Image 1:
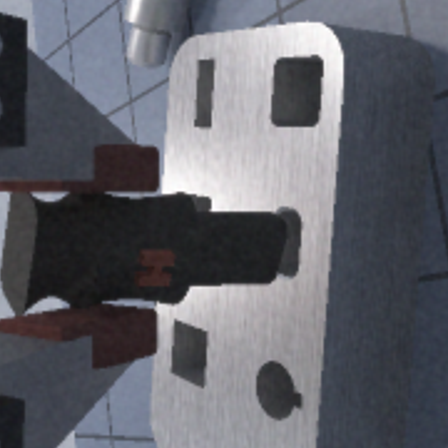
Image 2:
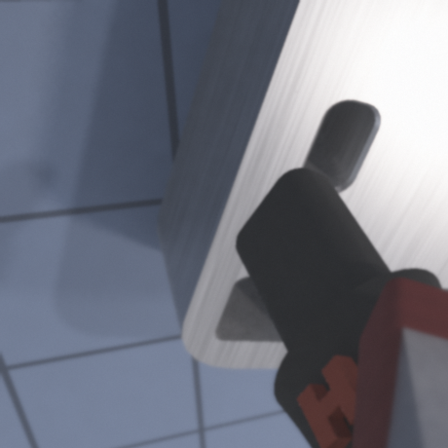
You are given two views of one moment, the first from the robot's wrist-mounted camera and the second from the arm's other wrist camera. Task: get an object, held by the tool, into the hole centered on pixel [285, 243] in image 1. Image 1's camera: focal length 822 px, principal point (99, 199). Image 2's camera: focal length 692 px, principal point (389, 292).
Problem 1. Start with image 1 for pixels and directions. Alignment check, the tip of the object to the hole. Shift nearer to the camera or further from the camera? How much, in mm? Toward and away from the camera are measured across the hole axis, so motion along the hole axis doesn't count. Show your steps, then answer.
Image 1: tip at (272, 248), hole at (285, 243)
Image 2: tip at (281, 213), hole at (340, 149)
Let g be the gap along the axis, d the offset away from image 1's camera, and s the offset downward in image 1
s ≈ 1.0 mm
In image 1 it looks 2.7 mm out along the axis: 0.73 g + 0.68 d = 2.7
In image 2 it looks -10.6 mm across the axis (right is positive): 0.79 d + 0.61 s = -10.6
Solving: g = 16.9 mm, d = -14.2 mm
Answer: further, 14.2 mm

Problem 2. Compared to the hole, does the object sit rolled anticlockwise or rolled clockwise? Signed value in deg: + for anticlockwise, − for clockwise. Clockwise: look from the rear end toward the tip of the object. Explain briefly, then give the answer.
Across its tip, its midline runs from (264, 279) to (280, 216)
Matched to the hole, that would run from (269, 282) to (274, 214)
So it's rolled about 16° clockwise
Answer: -16

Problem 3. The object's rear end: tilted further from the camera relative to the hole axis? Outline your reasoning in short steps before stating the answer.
If it were straight, the object would be seen about 48° from end-on
It's seen about 55° from end-on
Its rear end leans 55 - 48 = 7° further from the camera, so its tip points nearer to the camera
Answer: yes

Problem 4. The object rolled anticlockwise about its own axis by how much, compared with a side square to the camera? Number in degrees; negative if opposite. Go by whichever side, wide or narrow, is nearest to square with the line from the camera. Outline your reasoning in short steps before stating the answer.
Across its tip, its midline runs from (264, 279) to (280, 216)
Square to the camera, that would run from (272, 282) to (271, 214)
So it's rolled about 25° clockwise
Answer: -25

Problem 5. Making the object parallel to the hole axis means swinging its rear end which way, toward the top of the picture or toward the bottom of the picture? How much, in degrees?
down, 2°

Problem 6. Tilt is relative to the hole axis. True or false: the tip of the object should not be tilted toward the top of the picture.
False

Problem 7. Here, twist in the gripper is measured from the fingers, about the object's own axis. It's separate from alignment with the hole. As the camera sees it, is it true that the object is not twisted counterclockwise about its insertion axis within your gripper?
Yes

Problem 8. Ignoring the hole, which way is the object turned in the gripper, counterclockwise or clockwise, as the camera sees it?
It's turned clockwise in the gripper.
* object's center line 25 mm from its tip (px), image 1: (166, 248)
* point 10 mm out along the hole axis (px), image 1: (252, 244)
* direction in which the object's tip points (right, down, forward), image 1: [0.92, 0.02, 0.39]
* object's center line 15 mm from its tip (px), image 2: (329, 295)
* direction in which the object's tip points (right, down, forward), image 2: [-0.46, -0.70, 0.55]
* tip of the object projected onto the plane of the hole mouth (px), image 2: (250, 140)
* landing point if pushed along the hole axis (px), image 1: (330, 246)
